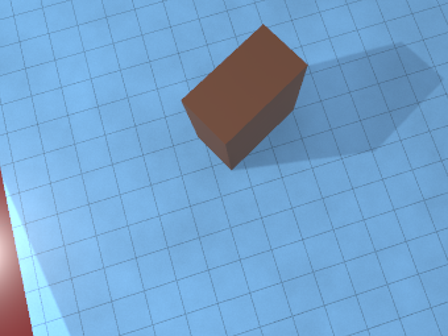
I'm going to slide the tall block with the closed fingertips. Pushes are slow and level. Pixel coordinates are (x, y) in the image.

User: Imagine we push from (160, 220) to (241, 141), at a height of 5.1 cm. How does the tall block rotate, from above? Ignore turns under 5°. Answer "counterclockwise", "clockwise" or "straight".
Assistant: counterclockwise
